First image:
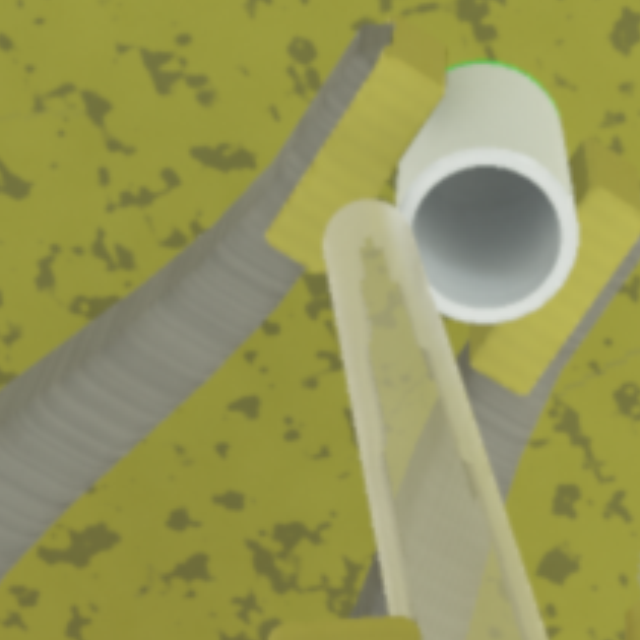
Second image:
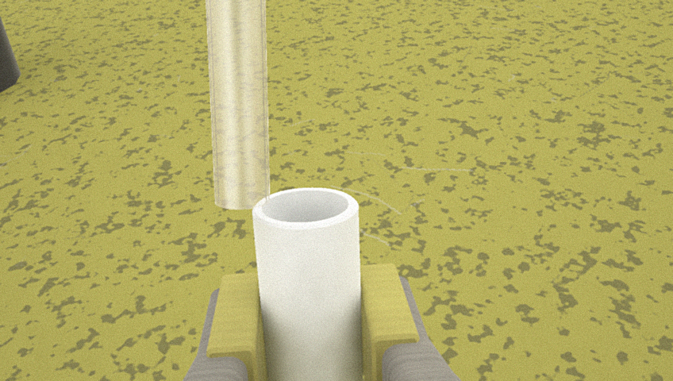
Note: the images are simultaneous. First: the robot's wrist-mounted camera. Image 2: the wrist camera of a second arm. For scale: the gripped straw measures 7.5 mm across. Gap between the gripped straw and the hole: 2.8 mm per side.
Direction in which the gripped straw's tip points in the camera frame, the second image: [0.00, 0.97, 0.25]
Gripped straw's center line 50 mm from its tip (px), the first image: [417, 433]
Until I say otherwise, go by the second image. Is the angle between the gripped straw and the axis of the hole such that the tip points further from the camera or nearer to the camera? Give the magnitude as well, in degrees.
Nearer, 5.7°
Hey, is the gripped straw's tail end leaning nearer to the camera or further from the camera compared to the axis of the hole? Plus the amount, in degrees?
Further, 5.7°
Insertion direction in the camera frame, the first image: [-0.05, -0.32, 0.95]
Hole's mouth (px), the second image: [305, 205]
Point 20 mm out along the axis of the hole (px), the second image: [297, 70]
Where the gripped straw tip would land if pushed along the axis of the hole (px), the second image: [244, 222]
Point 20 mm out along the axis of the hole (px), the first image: [489, 315]
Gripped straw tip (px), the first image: [368, 243]
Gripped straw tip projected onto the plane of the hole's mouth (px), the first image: [369, 232]
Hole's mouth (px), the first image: [486, 237]
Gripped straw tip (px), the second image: [242, 201]
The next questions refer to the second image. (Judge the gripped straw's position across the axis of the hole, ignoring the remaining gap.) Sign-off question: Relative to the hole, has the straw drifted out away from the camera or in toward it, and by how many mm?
In toward the camera, 4.5 mm
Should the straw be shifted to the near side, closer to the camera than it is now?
No
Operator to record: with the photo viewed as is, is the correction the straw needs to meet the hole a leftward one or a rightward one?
Rightward
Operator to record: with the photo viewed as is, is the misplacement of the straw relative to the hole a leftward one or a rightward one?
Leftward
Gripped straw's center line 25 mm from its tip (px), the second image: [236, 14]
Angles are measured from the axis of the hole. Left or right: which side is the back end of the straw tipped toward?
Right
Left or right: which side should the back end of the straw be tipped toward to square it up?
Left
